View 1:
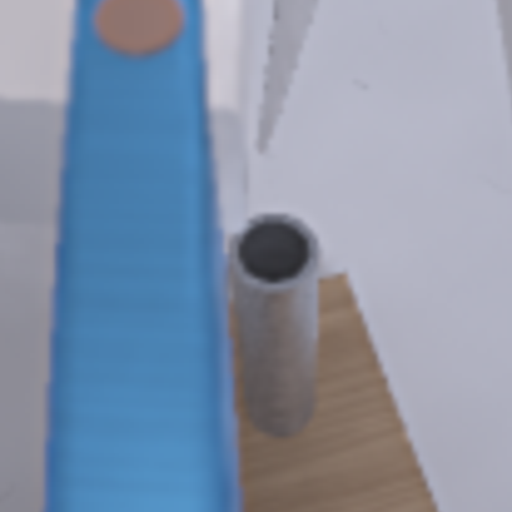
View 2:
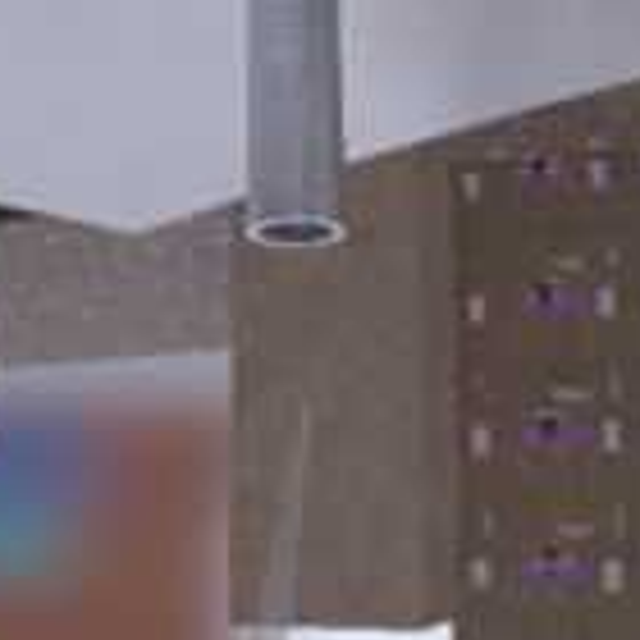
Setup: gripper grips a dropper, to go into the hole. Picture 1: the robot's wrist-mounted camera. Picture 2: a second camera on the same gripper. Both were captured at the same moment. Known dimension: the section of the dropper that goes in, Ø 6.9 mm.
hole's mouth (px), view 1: [274, 251]
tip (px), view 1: [261, 149]
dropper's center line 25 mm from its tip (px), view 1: [289, 29]
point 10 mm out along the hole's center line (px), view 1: [272, 217]
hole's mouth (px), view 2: [296, 232]
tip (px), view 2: [306, 400]
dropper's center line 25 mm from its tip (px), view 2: [277, 593]
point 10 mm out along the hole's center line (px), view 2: [297, 308]
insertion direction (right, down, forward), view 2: [0.01, -1.00, 0.05]
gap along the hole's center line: 21.2 mm
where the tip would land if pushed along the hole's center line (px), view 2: [305, 240]
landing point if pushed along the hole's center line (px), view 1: [265, 228]

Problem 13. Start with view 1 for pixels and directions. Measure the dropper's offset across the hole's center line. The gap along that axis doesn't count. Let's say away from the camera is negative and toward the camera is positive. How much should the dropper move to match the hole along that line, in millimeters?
+3.8 mm

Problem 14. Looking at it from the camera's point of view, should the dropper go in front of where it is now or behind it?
front

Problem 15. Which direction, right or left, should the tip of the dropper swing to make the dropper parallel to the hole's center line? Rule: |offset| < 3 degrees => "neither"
right
